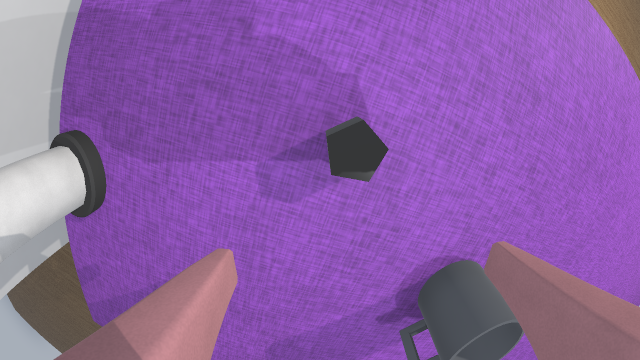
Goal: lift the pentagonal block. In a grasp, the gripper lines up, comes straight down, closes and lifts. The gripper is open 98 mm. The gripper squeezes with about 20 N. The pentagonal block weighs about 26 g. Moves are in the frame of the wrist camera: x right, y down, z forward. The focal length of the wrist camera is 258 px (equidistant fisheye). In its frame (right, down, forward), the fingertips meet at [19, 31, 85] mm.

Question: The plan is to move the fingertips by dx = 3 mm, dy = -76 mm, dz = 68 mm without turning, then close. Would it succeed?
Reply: No

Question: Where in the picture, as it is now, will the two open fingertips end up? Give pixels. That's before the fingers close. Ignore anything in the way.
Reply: [275, 106] and [428, 111]

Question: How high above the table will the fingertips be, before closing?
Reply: 22 mm

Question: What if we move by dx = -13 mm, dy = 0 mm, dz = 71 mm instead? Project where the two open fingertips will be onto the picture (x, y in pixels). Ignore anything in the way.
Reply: [251, 228] and [406, 228]

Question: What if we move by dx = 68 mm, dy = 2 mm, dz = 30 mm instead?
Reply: [400, 247] and [541, 233]

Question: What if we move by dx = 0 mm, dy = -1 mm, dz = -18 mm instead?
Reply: [216, 281] and [516, 267]

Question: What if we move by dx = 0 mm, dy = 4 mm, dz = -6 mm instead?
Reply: [231, 282] and [494, 271]

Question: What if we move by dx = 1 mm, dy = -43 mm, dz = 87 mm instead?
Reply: [276, 161] and [417, 163]

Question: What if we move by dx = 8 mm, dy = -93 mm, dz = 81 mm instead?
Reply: [287, 87] and [426, 93]

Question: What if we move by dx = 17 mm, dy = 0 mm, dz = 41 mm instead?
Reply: [293, 240] and [470, 234]

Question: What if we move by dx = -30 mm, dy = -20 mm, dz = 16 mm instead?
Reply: [182, 202] and [411, 205]
